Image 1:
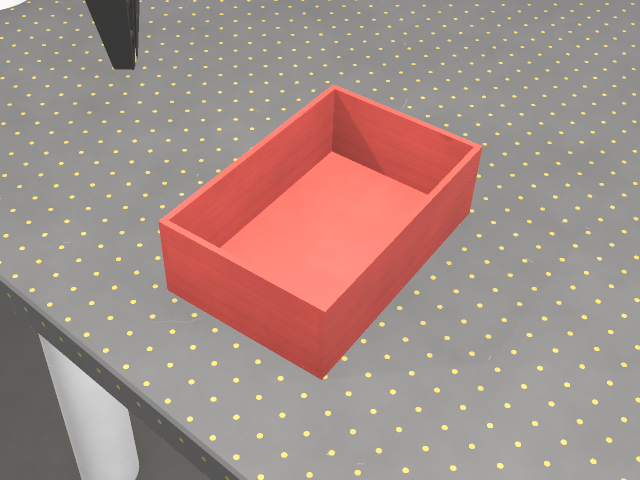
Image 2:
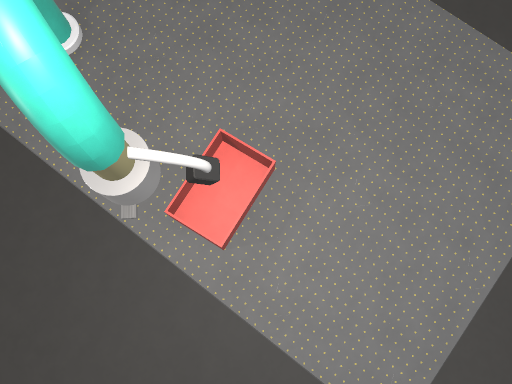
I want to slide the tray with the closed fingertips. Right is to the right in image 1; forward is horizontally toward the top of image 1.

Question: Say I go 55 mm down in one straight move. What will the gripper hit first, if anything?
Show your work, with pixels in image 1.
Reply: Path of the gripper's tip: (126, 62) to (138, 148)
Height above the table: 150 mm to 95 mm
Nothing is in the way.
Answer: Nothing
